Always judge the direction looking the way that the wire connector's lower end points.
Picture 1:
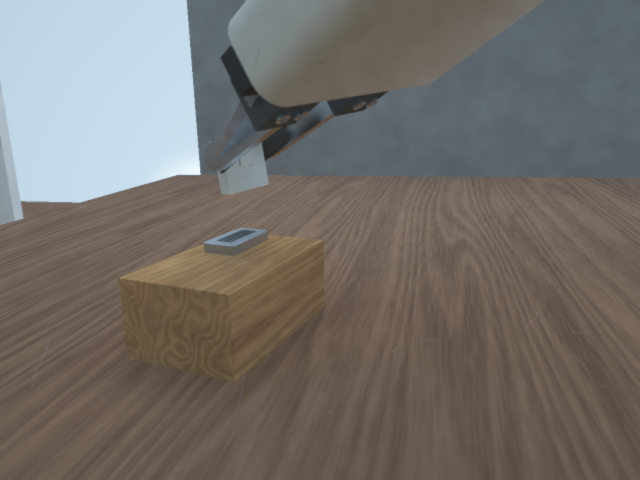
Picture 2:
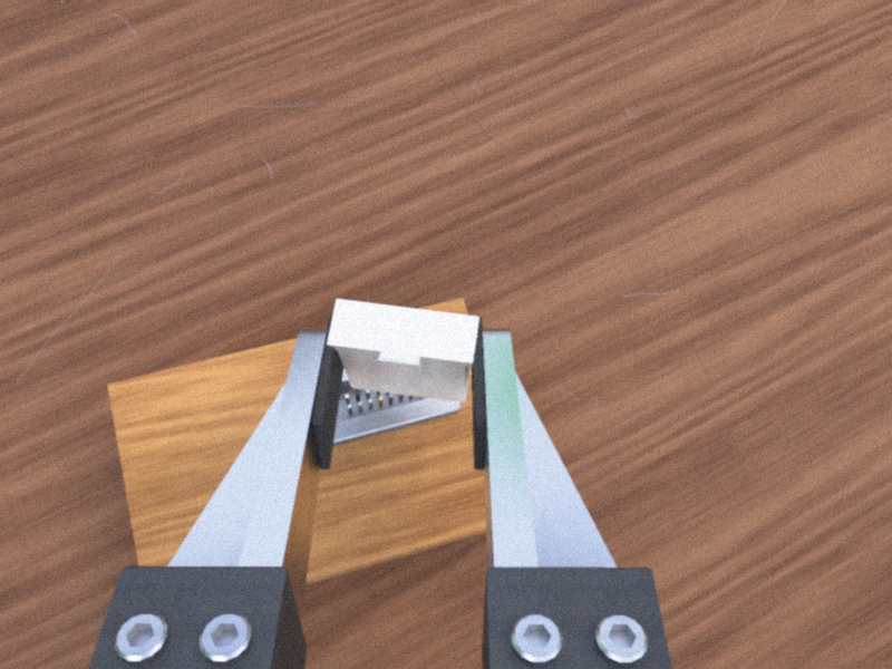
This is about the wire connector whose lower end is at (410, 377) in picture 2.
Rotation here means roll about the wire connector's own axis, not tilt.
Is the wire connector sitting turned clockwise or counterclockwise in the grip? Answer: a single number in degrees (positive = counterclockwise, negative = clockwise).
-8
